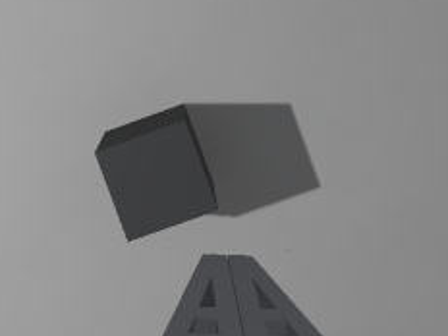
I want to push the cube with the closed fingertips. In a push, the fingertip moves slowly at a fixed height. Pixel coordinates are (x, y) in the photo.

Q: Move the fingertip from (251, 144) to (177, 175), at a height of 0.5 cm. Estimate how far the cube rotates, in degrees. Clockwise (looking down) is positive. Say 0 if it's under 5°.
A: 31
